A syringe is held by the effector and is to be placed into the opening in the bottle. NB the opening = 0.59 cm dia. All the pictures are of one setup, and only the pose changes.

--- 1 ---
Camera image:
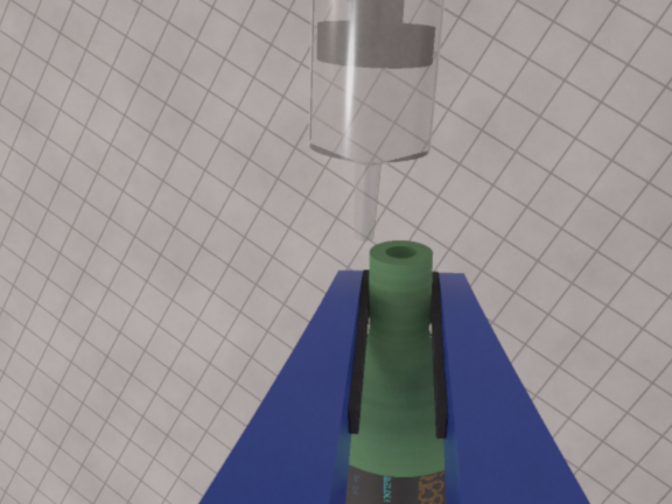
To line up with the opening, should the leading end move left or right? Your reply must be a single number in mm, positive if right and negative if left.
7.1

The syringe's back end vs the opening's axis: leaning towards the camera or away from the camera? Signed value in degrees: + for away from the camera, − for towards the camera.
0

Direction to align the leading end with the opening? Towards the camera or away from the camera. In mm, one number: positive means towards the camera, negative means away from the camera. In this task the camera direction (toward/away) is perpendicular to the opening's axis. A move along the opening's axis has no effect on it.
6.5
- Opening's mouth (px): (401, 252)
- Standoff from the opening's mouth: 0.3 mm

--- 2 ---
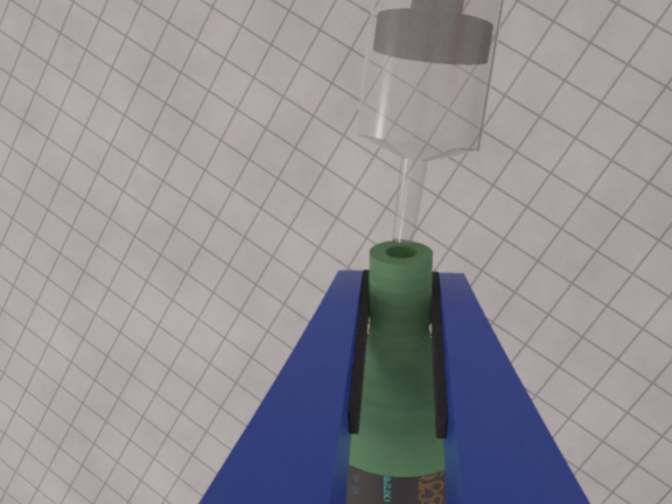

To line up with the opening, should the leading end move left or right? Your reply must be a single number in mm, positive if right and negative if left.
-0.3

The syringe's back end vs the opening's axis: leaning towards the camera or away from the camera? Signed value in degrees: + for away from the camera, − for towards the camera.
12

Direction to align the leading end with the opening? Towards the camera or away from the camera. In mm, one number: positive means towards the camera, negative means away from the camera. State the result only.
1.4
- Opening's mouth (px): (401, 252)
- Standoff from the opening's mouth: 1.7 mm

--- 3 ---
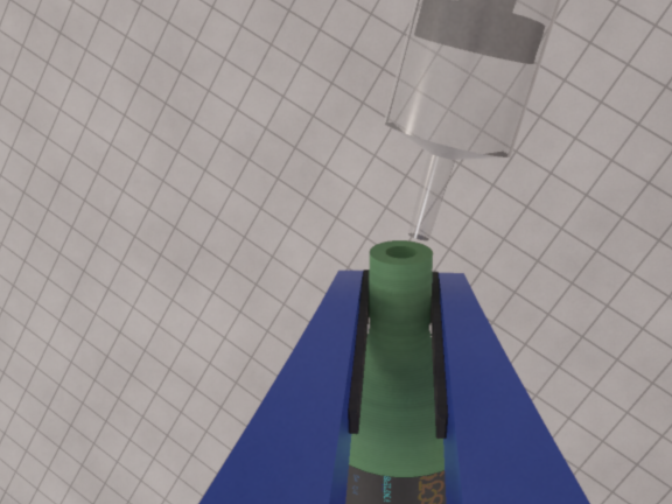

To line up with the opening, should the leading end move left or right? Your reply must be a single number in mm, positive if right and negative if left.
-3.1

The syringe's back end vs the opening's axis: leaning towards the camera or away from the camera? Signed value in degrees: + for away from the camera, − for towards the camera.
7

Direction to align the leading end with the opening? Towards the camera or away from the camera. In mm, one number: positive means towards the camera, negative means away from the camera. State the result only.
-0.8
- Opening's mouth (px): (401, 252)
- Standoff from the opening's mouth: 3.4 mm

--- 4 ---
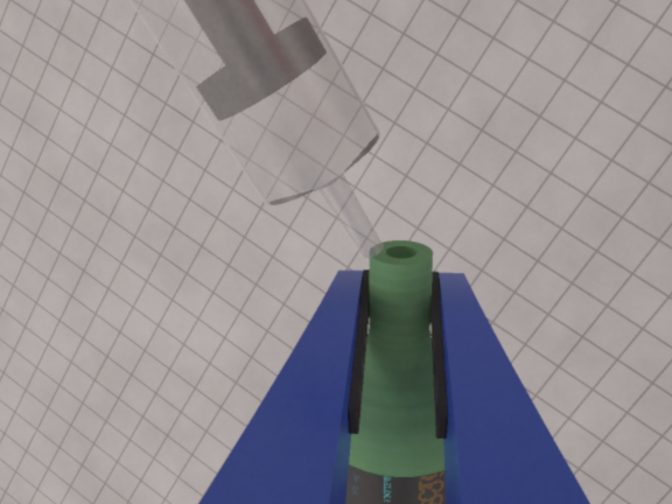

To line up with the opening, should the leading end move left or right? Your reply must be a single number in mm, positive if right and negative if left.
4.9

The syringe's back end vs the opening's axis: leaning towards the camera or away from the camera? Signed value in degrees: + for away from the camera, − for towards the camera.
-4

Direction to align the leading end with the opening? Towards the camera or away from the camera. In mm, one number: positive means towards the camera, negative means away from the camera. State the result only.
-5.5
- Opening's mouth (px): (401, 252)
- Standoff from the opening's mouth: 2.4 mm

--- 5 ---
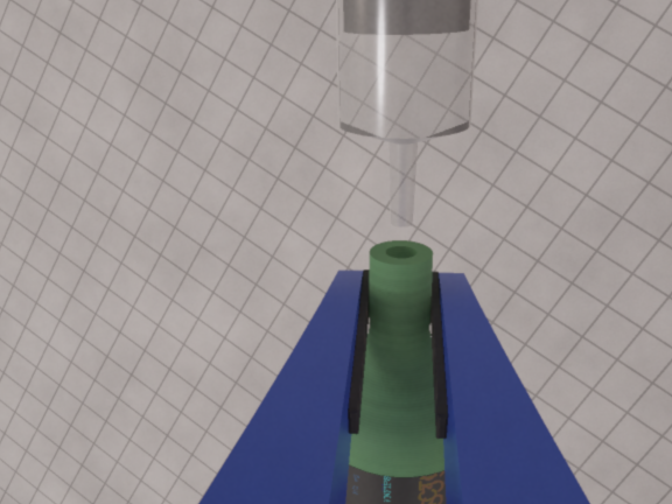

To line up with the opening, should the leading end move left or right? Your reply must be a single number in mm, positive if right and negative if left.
0.0

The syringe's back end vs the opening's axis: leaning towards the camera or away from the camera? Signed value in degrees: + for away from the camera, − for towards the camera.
0

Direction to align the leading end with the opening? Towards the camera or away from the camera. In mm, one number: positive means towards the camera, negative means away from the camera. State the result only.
0.0
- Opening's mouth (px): (401, 252)
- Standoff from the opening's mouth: 5.7 mm

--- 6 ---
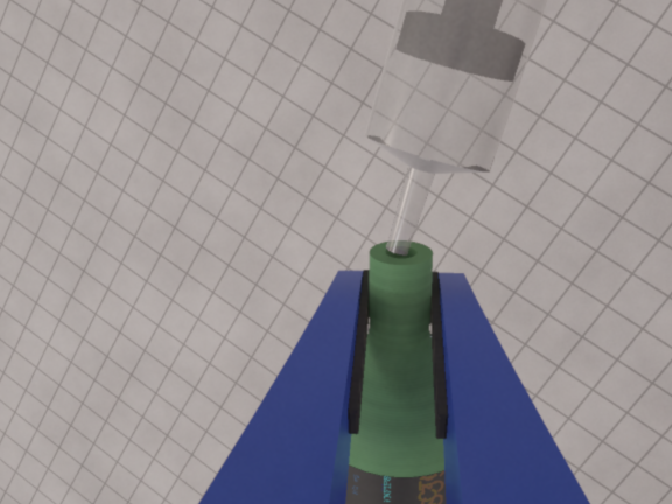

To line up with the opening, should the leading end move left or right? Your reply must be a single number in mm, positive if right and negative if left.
0.8

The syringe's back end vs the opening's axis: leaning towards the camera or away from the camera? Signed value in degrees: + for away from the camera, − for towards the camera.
10

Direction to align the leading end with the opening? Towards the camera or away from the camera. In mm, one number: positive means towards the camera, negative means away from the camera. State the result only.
-3.0
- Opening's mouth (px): (401, 252)
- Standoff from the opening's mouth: 1.5 mm

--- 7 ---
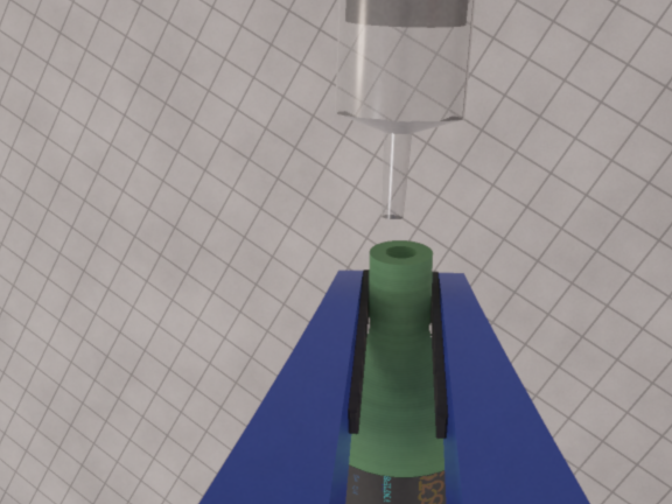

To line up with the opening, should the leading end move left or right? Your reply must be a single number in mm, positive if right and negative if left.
1.7

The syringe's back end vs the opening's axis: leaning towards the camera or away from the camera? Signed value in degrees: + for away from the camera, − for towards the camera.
7

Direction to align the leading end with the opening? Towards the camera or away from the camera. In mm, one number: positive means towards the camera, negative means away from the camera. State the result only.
0.3
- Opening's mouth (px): (401, 252)
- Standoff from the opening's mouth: 6.8 mm

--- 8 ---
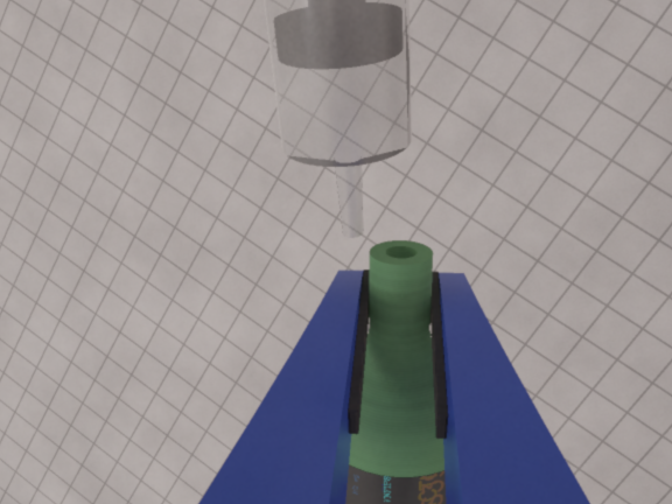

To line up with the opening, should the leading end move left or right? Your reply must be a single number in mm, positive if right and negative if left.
9.0

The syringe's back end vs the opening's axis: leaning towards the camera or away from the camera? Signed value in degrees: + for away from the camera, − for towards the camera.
-8

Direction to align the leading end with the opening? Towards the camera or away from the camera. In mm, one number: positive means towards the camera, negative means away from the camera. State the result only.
2.4
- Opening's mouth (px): (401, 252)
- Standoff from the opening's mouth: 2.9 mm
